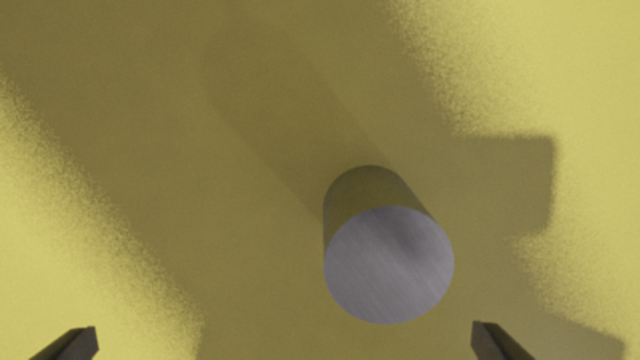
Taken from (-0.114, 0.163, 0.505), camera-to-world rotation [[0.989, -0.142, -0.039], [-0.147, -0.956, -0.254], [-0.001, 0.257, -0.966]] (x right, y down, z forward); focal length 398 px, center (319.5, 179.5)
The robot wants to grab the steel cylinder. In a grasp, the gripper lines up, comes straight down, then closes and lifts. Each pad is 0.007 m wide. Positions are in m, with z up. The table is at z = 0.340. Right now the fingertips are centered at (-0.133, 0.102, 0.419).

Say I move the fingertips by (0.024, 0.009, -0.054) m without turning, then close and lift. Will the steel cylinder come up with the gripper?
Yes

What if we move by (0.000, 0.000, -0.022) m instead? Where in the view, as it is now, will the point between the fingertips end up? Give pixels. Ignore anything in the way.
(290, 288)

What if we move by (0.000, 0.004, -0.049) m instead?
(294, 241)
